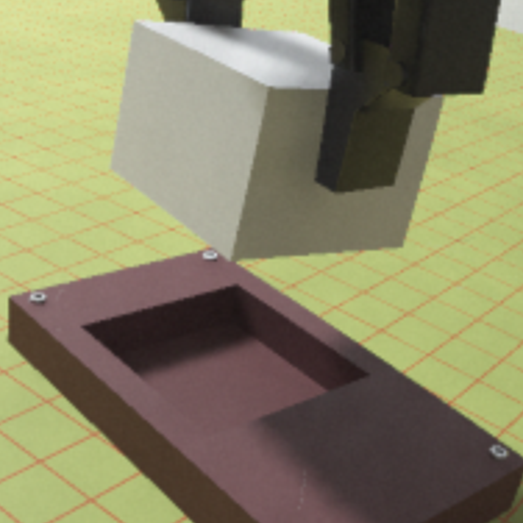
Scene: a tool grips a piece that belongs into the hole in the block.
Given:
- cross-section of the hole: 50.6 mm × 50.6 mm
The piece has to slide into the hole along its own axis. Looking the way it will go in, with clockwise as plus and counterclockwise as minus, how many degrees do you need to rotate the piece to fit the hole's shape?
-5°
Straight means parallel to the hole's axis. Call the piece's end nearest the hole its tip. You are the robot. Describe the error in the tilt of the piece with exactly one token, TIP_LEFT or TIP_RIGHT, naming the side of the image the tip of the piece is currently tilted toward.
TIP_LEFT
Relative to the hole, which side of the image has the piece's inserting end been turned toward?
Left
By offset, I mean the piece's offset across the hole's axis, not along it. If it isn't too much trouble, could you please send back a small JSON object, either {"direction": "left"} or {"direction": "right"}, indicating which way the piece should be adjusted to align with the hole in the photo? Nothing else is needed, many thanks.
{"direction": "left"}
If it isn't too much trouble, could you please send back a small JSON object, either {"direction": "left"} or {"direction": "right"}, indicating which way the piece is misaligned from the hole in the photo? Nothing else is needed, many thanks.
{"direction": "right"}
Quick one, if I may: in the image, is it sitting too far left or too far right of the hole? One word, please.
right
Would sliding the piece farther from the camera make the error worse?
Yes
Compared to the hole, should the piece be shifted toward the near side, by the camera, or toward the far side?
Toward the near side, 5.8 mm.
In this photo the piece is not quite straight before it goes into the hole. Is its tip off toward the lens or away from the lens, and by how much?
Toward the lens, 3°
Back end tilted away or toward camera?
away
